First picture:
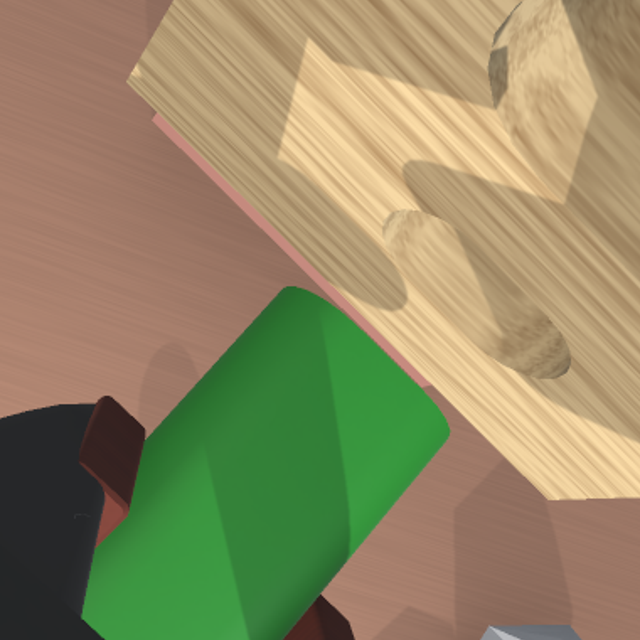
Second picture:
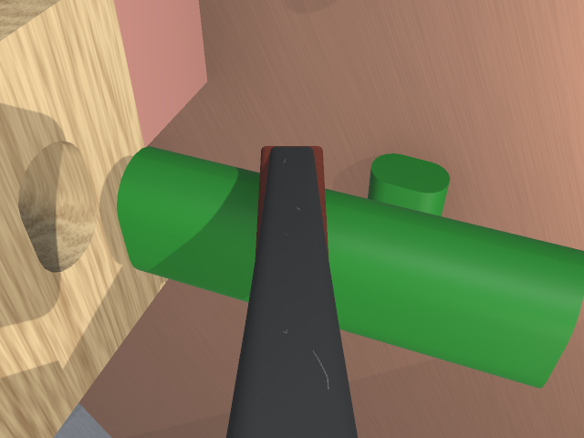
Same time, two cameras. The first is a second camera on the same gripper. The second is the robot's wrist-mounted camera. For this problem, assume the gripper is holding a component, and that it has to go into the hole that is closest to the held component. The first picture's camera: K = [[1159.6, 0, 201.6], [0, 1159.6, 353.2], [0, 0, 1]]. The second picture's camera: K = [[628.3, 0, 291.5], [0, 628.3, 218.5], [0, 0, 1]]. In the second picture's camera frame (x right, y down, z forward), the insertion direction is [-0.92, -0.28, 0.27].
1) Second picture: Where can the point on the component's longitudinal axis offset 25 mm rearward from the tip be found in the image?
(268, 243)
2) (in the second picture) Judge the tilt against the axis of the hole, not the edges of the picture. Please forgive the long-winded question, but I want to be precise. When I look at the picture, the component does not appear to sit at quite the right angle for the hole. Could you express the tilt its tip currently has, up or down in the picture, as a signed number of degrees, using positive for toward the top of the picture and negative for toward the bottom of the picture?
-2°
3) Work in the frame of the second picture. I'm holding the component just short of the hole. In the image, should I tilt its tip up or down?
Up
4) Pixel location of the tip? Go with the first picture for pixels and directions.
(363, 364)
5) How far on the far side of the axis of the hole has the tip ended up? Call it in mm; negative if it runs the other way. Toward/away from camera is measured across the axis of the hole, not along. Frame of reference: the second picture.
+7.3
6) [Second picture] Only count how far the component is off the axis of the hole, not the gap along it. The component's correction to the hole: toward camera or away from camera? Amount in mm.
Toward camera, 7.3 mm.
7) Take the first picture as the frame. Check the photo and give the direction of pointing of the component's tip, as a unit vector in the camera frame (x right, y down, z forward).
[0.66, -0.72, 0.23]
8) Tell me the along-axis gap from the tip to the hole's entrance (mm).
12.5
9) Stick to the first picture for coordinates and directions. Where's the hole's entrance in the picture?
(474, 296)
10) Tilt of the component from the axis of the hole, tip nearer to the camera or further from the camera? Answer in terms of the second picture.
Nearer
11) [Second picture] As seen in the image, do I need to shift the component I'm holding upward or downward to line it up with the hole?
downward
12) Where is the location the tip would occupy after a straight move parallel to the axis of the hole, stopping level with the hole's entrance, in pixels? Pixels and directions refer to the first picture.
(424, 292)
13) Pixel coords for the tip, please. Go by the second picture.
(146, 210)
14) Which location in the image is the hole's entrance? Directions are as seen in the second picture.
(61, 209)
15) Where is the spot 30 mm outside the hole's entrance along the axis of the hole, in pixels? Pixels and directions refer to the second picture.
(205, 257)
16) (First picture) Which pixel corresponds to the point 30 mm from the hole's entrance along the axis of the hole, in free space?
(315, 487)
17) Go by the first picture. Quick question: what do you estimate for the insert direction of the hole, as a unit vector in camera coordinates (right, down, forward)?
[0.64, -0.71, 0.29]
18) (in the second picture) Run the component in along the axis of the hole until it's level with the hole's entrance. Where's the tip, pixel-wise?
(91, 192)
